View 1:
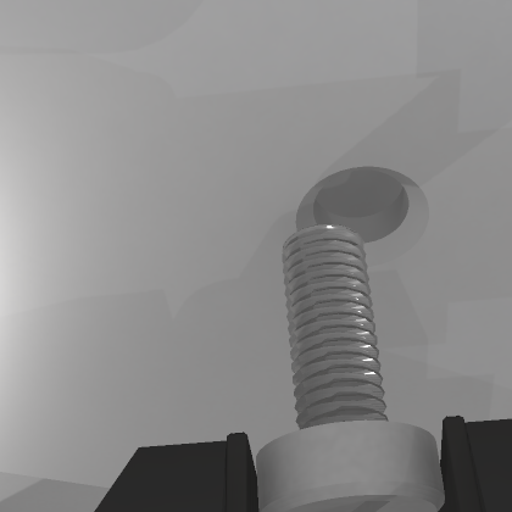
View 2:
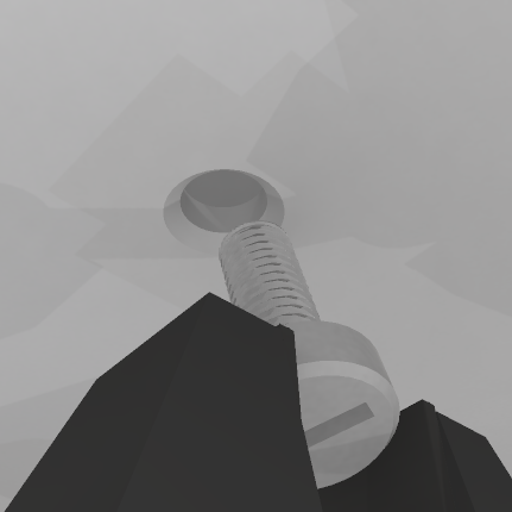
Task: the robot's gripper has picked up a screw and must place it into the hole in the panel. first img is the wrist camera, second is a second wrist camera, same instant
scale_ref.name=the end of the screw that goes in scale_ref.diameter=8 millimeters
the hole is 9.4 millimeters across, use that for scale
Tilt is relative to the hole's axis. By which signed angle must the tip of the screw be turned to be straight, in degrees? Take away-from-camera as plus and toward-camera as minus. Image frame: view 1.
+14.5°

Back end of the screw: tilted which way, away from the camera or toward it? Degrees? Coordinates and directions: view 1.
Away from the camera, 14.5°

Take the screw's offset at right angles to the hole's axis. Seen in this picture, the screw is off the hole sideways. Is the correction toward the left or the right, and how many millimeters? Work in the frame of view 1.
Toward the right, 4.1 mm

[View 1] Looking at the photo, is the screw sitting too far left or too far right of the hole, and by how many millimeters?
Too far left, 4.1 mm
